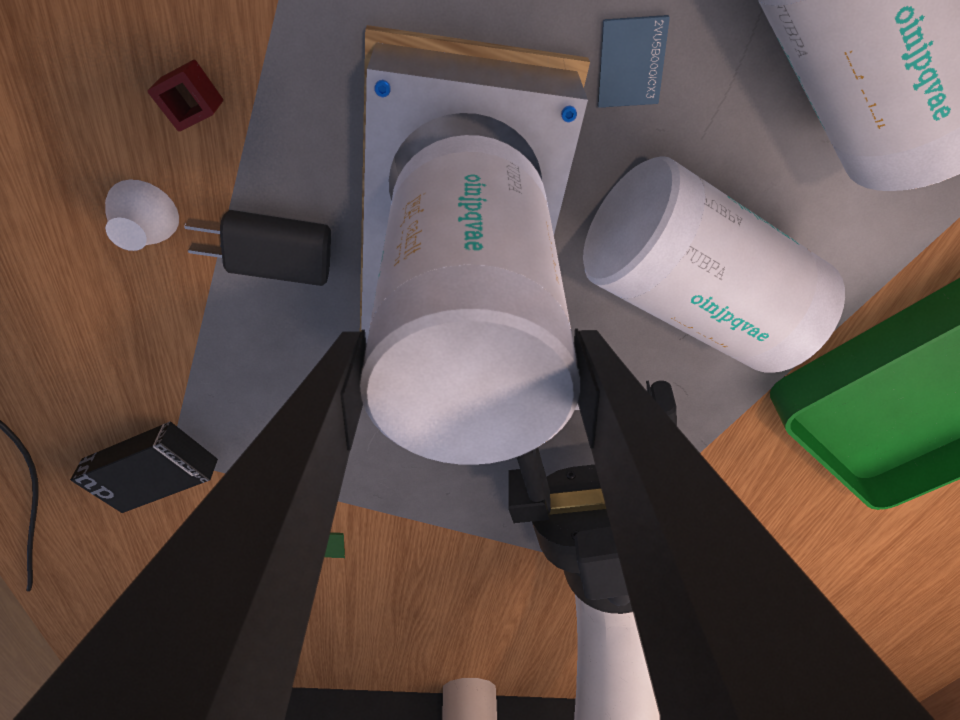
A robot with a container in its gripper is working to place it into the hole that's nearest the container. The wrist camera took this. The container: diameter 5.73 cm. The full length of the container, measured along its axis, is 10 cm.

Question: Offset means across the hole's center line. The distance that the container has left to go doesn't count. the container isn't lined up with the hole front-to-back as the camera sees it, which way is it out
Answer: back, away from the camera
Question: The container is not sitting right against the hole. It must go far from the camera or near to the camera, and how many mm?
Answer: Near to the camera, by 2 mm.
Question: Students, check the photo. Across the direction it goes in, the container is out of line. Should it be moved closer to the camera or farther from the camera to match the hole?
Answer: Closer
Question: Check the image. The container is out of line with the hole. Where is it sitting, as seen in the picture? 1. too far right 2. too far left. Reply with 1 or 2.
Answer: 1
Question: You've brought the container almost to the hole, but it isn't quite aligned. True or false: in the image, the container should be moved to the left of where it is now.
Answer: True
